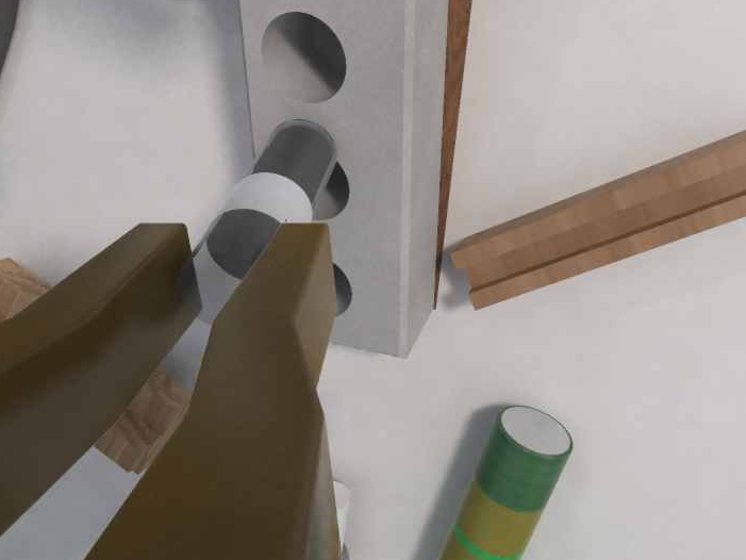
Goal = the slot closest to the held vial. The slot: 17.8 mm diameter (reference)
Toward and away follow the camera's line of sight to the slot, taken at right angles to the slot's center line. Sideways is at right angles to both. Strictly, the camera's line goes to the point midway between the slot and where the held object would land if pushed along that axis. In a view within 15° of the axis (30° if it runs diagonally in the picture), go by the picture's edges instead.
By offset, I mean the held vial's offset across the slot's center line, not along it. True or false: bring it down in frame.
True
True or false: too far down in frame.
False
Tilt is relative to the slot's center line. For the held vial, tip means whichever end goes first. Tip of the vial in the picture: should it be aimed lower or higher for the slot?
lower
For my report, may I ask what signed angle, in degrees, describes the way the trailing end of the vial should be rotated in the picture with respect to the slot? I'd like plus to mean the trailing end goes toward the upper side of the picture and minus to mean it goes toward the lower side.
+11°
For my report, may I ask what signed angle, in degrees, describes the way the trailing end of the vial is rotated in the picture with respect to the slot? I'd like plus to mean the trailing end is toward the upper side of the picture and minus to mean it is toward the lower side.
-11°
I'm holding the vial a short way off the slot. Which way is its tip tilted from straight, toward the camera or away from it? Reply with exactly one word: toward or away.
away
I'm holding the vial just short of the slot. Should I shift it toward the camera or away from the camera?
I should shift it away from the camera.
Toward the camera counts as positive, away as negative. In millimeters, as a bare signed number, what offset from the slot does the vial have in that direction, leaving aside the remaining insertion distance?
6
